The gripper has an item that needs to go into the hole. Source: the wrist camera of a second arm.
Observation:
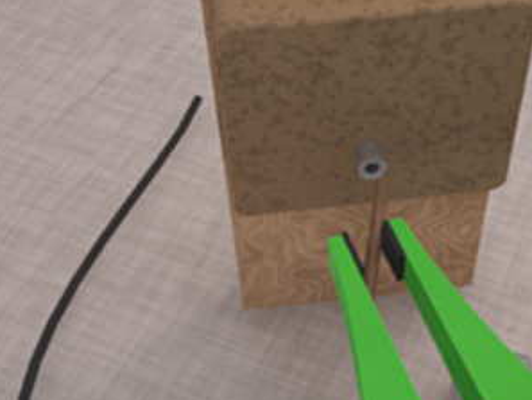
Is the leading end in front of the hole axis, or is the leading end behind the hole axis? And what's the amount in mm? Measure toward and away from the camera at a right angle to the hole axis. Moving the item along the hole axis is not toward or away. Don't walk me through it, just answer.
0.6 mm in front
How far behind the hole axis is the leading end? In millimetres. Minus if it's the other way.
-0.6
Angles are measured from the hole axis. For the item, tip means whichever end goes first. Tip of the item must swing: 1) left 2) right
1
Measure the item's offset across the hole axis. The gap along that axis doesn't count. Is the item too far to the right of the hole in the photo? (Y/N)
Y
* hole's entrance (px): [372, 169]
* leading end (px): [382, 181]
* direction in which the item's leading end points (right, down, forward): [0.15, -0.78, 0.61]
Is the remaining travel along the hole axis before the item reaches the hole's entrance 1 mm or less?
no
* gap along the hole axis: 6.9 mm
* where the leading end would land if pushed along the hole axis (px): [379, 166]
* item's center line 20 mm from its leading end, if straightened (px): [393, 228]
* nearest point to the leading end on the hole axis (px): [375, 184]
